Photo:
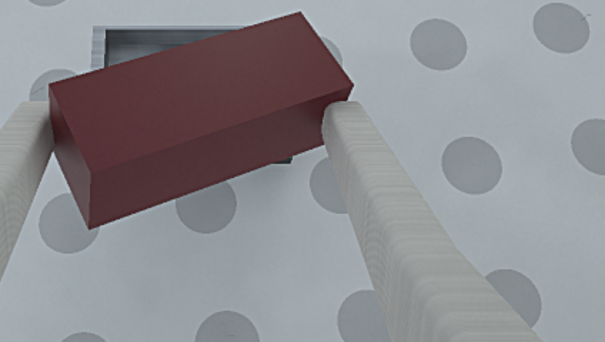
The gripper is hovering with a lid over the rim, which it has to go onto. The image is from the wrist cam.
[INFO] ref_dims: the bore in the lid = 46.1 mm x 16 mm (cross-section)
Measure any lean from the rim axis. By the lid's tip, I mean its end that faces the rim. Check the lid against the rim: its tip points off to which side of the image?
Left

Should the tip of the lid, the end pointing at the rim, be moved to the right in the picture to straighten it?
Yes

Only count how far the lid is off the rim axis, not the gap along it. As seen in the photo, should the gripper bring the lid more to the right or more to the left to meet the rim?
It should bring it more to the right.

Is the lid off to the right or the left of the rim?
It's off to the left.

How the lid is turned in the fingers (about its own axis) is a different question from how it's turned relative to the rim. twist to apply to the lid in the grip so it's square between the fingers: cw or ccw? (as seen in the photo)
cw

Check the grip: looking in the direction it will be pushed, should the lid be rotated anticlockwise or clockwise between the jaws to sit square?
It should be rotated clockwise between the jaws.

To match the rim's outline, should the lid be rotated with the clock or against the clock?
with

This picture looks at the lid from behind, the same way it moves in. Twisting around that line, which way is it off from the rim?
Counterclockwise.

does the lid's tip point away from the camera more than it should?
no

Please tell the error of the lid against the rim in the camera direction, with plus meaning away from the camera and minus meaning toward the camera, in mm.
-22.2 mm

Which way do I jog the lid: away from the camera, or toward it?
away
